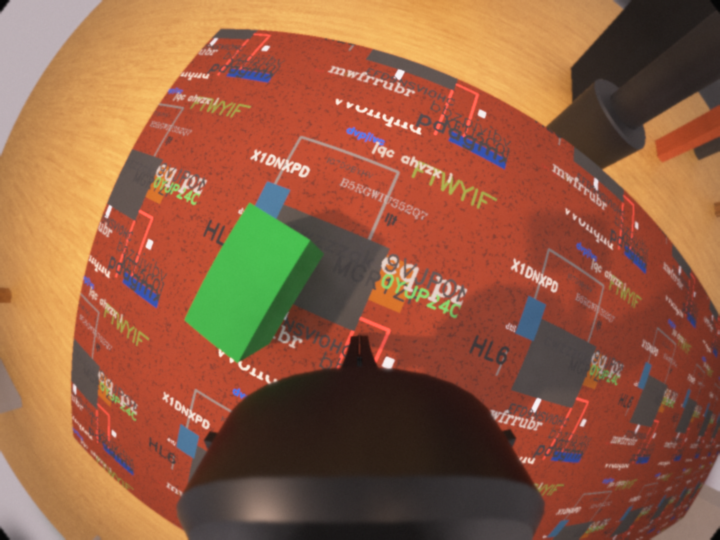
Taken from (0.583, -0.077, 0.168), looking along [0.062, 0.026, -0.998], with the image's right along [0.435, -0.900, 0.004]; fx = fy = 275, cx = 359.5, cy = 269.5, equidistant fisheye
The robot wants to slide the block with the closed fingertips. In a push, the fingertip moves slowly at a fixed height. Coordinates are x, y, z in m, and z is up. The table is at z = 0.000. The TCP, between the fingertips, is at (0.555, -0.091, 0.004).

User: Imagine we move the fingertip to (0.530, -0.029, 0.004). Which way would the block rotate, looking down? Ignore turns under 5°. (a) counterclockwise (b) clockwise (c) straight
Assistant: b

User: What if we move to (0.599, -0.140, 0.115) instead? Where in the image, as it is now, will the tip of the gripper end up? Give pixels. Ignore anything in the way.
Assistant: (597, 331)

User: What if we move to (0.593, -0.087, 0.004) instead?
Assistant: (380, 280)

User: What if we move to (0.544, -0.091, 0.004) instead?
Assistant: (351, 356)

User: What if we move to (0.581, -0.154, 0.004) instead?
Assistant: (466, 342)
